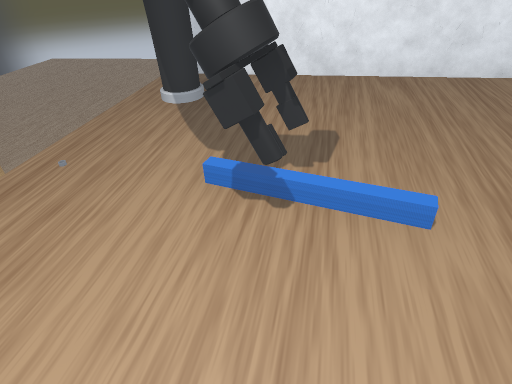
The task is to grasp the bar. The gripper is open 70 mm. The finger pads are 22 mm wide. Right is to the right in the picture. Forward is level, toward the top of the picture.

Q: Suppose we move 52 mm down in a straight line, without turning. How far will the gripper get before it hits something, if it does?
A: All the way
